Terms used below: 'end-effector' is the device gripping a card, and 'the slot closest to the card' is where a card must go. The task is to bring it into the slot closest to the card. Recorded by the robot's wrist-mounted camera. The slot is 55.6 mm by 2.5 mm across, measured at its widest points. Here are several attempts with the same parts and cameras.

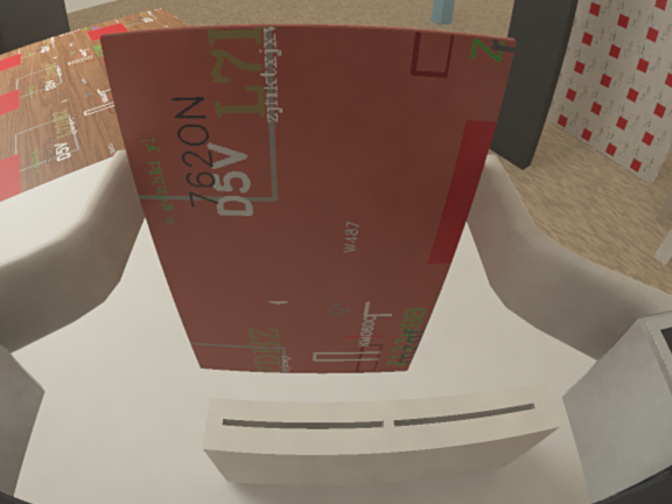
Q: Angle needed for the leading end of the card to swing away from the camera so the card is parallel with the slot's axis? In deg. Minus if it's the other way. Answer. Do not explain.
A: 0
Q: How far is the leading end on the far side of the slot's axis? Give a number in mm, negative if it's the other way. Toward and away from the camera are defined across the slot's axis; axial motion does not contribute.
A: 0.0
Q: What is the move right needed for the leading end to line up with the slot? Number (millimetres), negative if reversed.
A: 0.0
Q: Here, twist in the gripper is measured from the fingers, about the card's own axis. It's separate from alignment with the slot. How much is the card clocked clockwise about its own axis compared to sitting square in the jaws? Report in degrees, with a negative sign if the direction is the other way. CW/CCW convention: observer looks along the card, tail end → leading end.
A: 0
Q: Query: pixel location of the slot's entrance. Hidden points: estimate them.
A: (303, 425)
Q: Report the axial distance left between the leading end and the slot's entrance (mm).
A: 43.2 mm

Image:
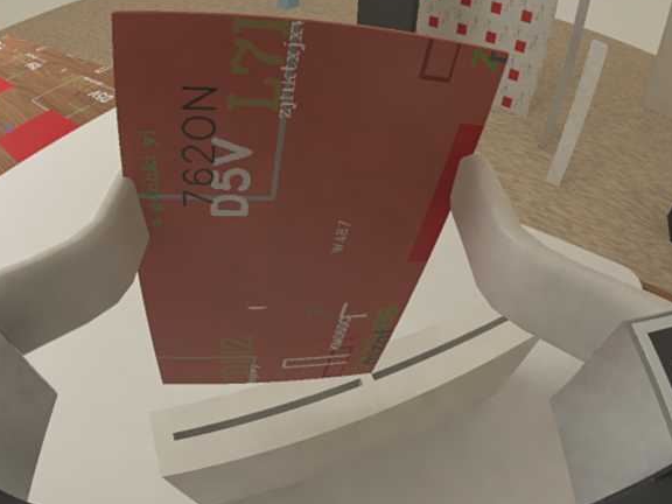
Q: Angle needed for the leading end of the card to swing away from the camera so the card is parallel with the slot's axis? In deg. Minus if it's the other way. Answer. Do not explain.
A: +2
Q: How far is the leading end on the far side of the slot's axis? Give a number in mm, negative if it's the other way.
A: +3.1
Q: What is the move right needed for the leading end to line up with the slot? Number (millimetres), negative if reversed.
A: -1.4
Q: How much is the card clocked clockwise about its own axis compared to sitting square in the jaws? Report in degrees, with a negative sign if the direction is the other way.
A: -10
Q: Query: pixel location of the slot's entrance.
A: (269, 412)
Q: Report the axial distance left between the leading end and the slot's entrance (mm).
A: 14.3 mm

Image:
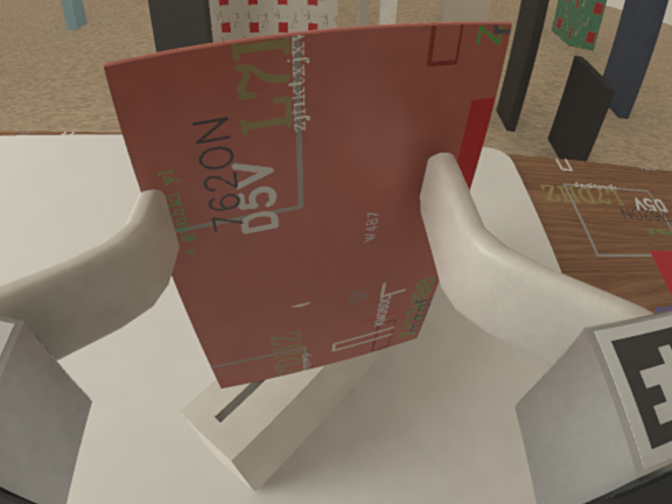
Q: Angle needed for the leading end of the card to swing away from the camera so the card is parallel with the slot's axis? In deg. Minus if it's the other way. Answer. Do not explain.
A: 0
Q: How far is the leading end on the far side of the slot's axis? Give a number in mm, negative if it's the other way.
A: -7.8
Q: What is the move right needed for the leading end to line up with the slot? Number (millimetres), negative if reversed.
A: -9.8
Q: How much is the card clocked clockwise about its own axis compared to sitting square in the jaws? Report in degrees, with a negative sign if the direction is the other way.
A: -16
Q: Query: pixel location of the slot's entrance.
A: (286, 353)
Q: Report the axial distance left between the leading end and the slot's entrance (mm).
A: 8.4 mm

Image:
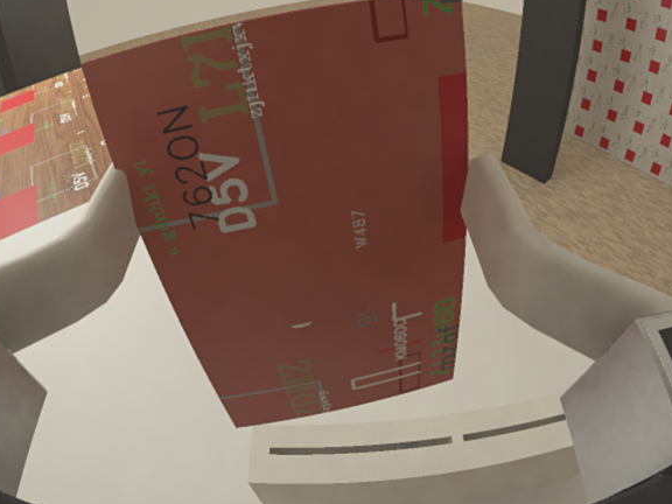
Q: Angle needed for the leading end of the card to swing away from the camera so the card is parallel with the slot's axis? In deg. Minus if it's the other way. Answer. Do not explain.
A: +6
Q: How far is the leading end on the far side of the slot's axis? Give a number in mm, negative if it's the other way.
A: -0.9
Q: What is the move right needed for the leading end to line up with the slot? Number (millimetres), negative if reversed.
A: +5.2
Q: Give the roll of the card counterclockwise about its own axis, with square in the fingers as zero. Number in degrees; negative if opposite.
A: +8
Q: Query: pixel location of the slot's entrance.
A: (362, 449)
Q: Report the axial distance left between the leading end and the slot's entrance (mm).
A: 31.5 mm
